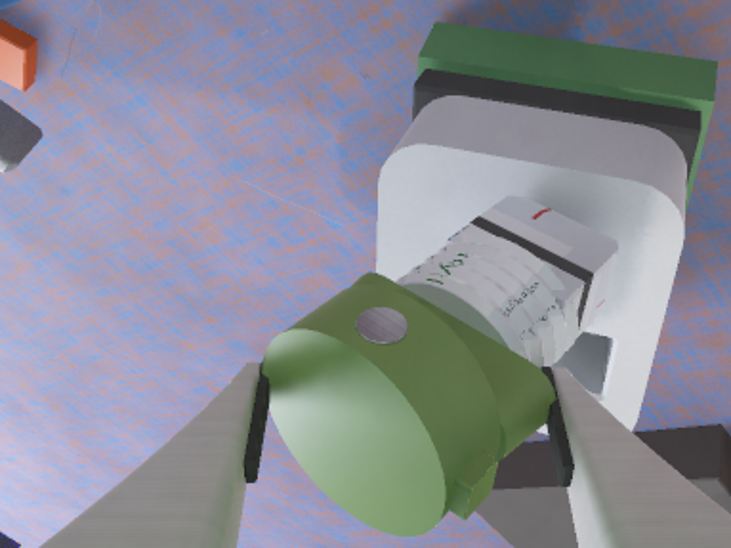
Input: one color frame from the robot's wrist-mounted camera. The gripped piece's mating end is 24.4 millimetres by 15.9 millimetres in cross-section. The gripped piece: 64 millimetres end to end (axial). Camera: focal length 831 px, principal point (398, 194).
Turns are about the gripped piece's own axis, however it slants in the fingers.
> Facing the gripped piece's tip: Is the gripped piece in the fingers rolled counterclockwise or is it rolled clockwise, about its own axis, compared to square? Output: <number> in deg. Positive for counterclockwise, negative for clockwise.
4
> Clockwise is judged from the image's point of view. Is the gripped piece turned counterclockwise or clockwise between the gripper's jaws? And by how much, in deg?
clockwise, 4°
